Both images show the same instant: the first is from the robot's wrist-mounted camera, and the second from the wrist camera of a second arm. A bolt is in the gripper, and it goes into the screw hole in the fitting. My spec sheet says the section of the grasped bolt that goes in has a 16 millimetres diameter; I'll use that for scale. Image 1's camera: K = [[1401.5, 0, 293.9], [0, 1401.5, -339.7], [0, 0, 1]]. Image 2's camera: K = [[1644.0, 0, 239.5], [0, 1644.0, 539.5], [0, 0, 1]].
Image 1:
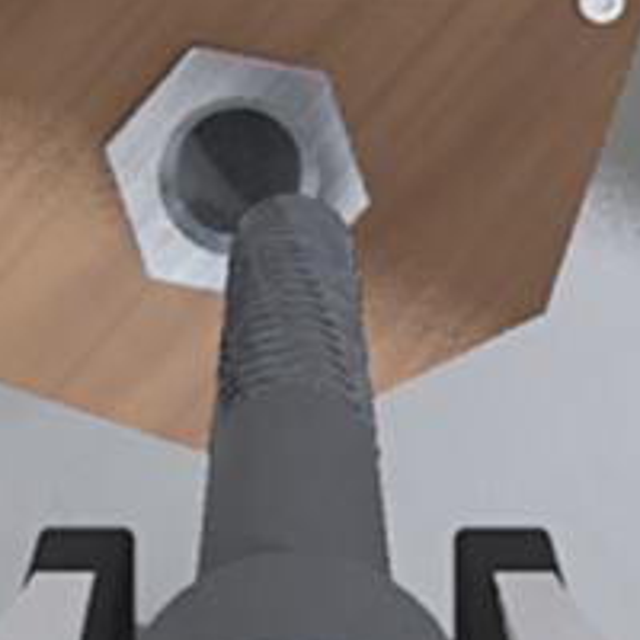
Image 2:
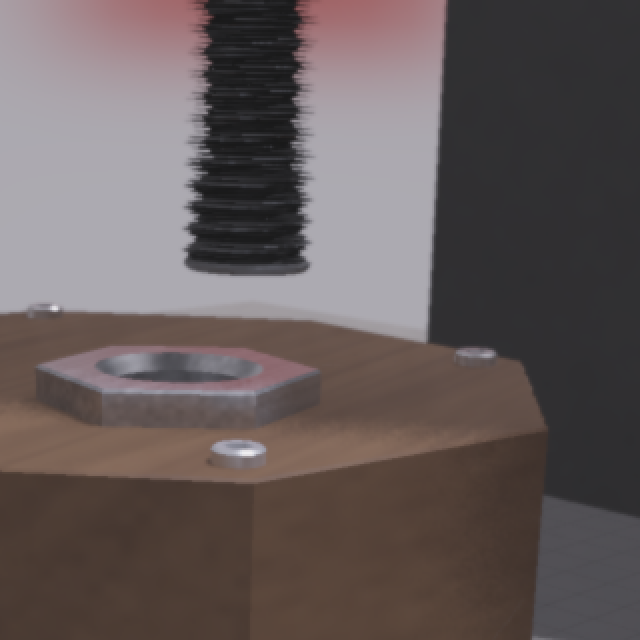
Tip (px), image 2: [246, 268]
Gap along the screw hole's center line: 13 mm
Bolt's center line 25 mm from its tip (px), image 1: [293, 355]
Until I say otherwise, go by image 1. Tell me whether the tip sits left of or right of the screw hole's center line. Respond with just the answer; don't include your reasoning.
Right
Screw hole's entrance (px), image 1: [237, 177]
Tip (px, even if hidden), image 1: [292, 254]
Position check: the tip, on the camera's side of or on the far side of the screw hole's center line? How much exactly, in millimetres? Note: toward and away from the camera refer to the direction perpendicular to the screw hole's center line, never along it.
4 mm to the far side
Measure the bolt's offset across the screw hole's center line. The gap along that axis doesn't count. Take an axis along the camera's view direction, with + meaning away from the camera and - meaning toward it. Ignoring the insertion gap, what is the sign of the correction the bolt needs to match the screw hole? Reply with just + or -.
-
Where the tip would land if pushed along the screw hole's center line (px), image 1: [292, 213]
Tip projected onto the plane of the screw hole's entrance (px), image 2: [243, 372]
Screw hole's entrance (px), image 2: [178, 366]
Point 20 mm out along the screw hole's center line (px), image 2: [181, 204]
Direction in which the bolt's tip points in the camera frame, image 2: [-0.03, 0.96, 0.28]
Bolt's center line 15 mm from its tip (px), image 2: [250, 142]
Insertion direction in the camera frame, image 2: [-0.02, 0.96, 0.28]
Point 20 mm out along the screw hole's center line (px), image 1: [231, 239]
